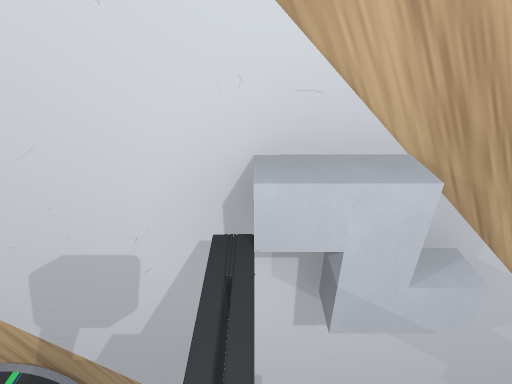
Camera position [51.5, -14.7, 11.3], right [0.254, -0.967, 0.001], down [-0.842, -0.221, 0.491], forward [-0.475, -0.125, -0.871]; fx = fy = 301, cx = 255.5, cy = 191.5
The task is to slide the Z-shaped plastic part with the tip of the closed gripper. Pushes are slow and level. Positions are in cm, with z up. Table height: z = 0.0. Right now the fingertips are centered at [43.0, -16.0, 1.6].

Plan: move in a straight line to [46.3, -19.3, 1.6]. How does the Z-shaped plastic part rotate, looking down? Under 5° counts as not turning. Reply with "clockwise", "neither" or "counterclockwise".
clockwise
